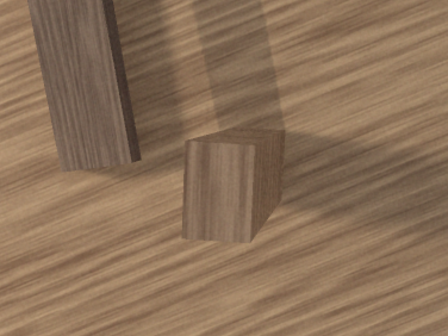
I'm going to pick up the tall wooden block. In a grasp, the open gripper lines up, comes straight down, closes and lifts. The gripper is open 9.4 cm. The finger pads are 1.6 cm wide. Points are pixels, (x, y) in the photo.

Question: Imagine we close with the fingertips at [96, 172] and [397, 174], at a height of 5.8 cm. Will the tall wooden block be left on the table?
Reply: No
